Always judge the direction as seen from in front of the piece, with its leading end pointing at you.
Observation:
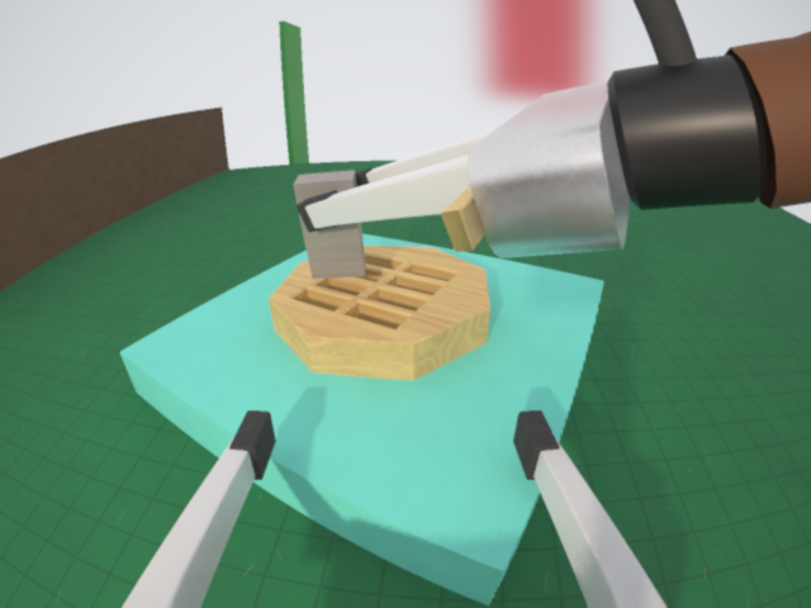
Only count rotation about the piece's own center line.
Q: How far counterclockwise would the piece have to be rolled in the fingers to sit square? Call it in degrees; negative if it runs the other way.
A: 30
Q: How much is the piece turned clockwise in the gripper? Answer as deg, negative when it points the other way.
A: 30
